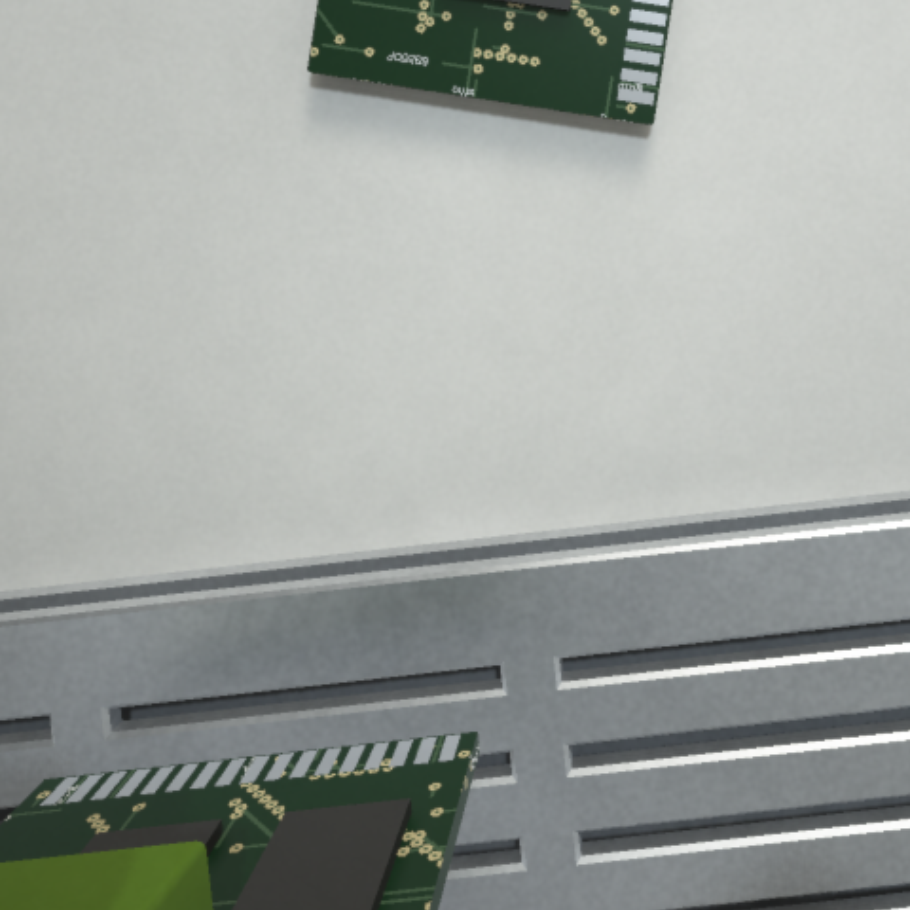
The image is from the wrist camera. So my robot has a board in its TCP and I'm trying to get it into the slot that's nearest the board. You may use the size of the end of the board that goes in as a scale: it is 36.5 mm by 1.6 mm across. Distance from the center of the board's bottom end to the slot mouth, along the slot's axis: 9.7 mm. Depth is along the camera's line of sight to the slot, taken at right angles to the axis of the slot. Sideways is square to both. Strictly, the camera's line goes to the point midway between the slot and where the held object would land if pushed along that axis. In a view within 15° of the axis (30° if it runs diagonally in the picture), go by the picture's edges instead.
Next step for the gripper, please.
It's lined up and straight, so push it straight in.
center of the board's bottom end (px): (263, 763)
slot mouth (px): (304, 701)
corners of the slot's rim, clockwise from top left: (106, 711), (499, 667), (501, 691), (108, 735)
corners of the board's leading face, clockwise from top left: (45, 777), (478, 730), (480, 748), (48, 796)
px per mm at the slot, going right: 10.6
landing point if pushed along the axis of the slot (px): (302, 701)
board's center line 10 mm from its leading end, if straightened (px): (212, 844)
